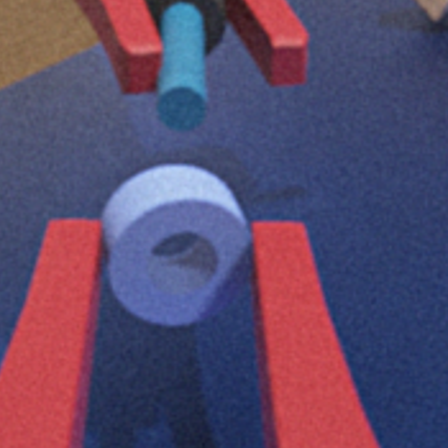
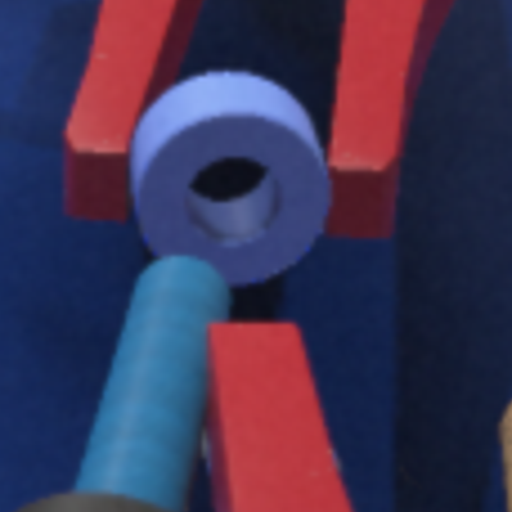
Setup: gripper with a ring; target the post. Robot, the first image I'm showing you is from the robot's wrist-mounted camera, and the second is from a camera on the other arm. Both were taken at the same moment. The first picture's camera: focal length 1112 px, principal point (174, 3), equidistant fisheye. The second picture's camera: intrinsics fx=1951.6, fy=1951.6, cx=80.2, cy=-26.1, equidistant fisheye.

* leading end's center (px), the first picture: (169, 227)
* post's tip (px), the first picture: (181, 109)
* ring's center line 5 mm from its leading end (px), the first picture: (177, 249)
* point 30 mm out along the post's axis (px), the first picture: (181, 222)
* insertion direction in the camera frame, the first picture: [0.01, -0.31, 0.95]
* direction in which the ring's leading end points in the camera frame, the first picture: [-0.19, -0.31, 0.93]
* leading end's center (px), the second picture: (233, 201)
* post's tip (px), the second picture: (182, 298)
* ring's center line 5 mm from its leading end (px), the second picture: (227, 174)
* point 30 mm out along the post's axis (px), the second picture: (225, 126)
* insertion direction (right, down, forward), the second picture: [-0.17, 0.32, -0.93]
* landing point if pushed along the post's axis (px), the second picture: (200, 350)
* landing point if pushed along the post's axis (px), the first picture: (171, 136)

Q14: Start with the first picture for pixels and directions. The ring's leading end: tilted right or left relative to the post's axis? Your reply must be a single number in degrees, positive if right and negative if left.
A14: -11

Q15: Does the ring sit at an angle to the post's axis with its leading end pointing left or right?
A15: left

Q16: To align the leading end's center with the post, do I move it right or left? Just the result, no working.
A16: right

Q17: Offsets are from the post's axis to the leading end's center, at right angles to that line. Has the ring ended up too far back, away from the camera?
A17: Yes
